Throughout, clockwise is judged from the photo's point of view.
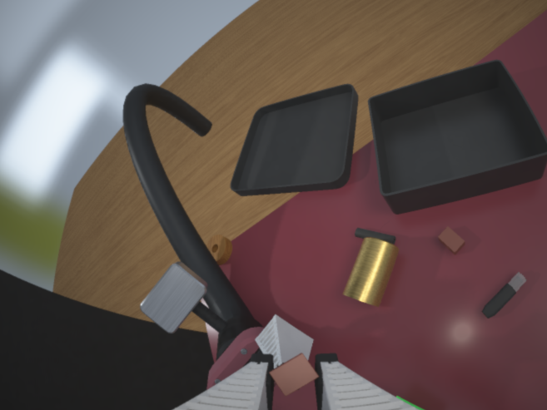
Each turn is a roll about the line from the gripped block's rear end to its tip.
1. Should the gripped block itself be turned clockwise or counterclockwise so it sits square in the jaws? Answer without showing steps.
clockwise

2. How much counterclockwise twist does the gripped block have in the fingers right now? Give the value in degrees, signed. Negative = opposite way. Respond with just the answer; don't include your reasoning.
32
